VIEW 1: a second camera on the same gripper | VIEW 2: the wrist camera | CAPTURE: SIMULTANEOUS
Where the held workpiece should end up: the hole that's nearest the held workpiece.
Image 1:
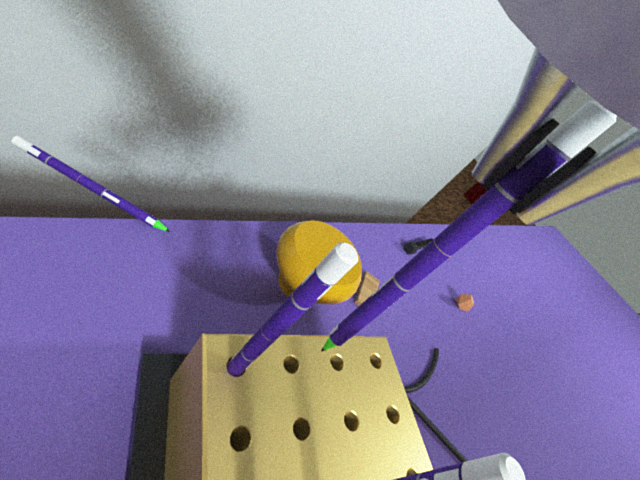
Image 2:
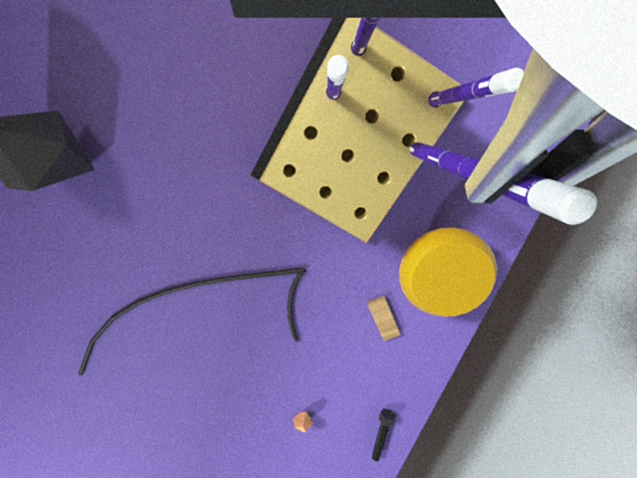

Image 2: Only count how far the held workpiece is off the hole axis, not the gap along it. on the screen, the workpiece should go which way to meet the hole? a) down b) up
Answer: b
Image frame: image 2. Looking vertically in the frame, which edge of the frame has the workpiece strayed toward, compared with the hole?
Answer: The bottom edge
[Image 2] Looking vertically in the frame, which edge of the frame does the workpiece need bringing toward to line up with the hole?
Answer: The top edge
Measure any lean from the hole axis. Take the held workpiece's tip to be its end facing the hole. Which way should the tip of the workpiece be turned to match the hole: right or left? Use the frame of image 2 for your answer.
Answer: Right
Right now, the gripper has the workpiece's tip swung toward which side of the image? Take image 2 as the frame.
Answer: Left
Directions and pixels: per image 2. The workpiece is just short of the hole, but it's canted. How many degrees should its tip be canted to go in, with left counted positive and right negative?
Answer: -2.0°
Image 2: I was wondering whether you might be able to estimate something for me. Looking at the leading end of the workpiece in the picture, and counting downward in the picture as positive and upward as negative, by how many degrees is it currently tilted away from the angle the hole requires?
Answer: -2.1°
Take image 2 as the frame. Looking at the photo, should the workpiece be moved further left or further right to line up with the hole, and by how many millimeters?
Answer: Further right, 3.8 mm
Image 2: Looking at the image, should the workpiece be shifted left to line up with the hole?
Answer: No
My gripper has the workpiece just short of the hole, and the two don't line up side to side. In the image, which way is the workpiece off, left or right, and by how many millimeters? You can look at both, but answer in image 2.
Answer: Left, 3.8 mm
